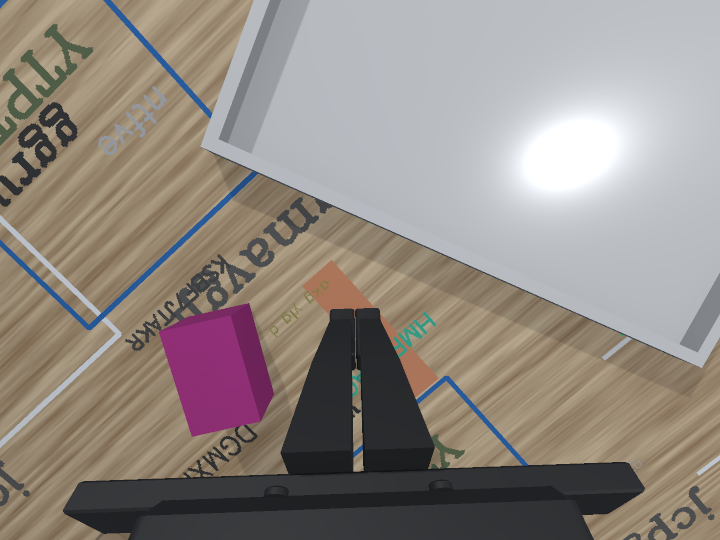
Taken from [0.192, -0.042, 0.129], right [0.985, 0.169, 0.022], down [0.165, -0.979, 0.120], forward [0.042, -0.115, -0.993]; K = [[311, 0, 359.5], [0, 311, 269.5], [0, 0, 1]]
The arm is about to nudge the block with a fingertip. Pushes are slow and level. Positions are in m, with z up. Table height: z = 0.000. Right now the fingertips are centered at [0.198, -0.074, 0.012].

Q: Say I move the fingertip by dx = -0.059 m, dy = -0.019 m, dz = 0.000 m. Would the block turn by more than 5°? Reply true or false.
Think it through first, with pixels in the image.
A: The push goes from [354, 316] to [196, 339].
In the image, it goes mostly left.
The center of mass is at [222, 365].
The push's line passes above the center of mass.
Pushing left, above the center of mass, turns it counterclockwise.
Answer: true
